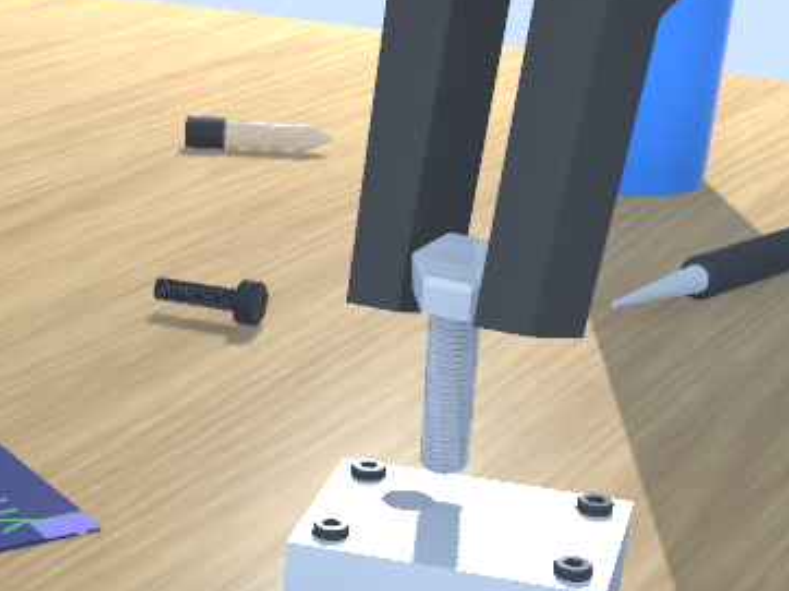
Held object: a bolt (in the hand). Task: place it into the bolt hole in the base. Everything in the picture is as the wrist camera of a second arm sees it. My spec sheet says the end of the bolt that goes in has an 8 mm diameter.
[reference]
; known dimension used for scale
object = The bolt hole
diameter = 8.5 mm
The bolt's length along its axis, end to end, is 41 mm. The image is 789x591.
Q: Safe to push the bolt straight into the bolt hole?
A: Not yet. Tilt the bolt's tail end 21.7 degrees away from the viewer, pivoting on its leading end. Move the bolt 5.1 mm to the left and 7.3 mm toward the viewer. Then slide it straight in.
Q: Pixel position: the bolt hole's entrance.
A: (408,499)
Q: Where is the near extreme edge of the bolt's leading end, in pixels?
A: (443,475)
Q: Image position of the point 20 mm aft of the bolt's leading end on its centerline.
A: (451,366)
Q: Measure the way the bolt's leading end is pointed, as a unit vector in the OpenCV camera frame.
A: [0.10, 0.66, 0.74]
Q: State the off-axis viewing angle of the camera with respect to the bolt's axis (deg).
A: 46.0 degrees
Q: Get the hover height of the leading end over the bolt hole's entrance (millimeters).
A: 4.6 mm
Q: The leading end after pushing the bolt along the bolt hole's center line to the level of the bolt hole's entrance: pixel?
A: (441,485)
